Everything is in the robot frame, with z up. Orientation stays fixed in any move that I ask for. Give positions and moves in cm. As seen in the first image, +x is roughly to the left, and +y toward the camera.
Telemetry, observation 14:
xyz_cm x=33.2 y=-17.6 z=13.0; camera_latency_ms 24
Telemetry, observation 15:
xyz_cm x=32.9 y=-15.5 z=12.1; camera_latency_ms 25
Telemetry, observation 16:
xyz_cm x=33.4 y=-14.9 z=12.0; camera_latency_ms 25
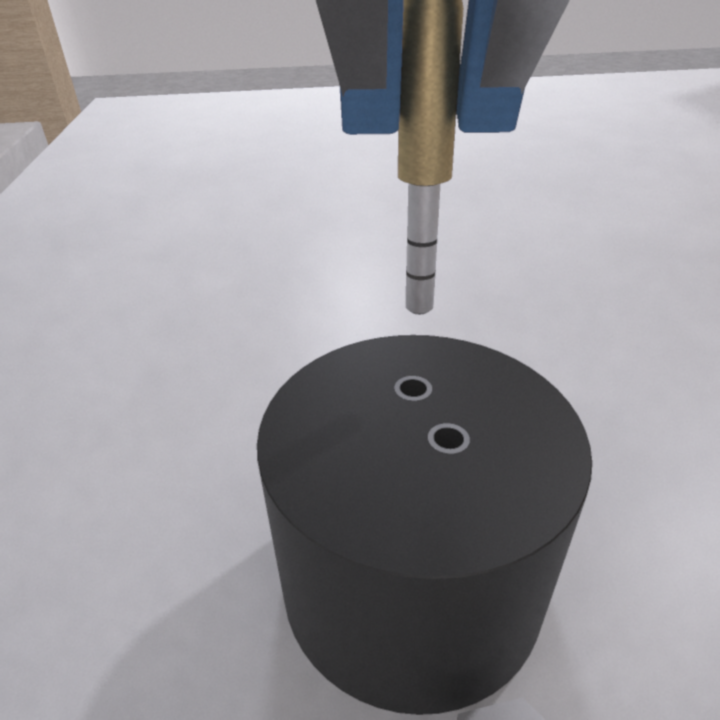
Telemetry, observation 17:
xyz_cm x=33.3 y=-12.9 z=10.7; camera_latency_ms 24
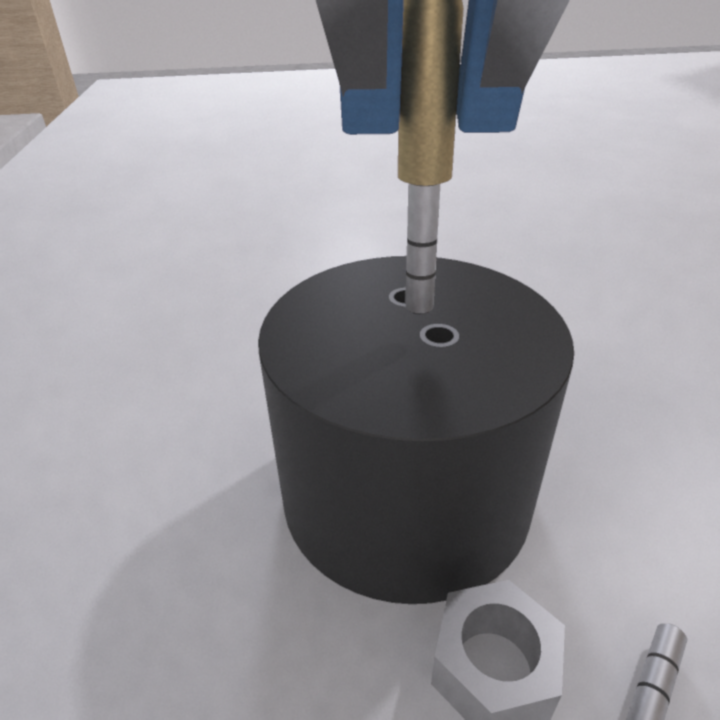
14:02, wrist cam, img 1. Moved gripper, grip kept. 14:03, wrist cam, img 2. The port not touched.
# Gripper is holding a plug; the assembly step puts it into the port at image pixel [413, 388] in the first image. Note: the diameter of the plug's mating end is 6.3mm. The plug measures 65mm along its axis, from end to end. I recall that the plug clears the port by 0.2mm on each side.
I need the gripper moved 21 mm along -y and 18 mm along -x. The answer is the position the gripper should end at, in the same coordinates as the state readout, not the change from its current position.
x=31.5 y=-15.0 z=10.7
